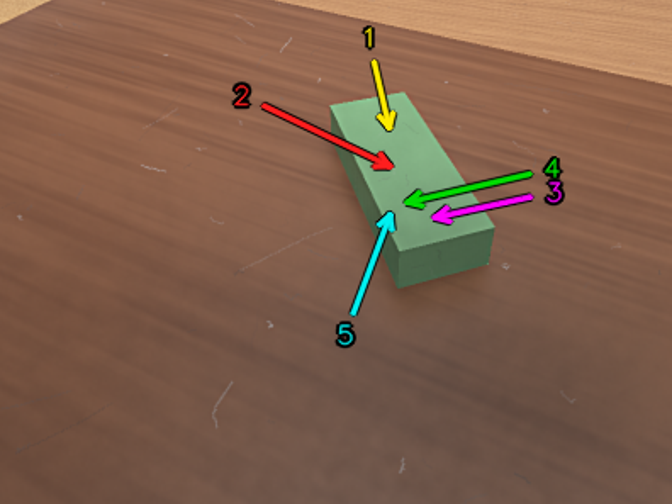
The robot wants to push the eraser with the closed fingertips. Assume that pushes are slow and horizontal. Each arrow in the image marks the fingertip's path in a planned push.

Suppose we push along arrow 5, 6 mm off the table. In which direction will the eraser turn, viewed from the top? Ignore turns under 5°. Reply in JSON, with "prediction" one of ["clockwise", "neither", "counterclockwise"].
{"prediction": "counterclockwise"}
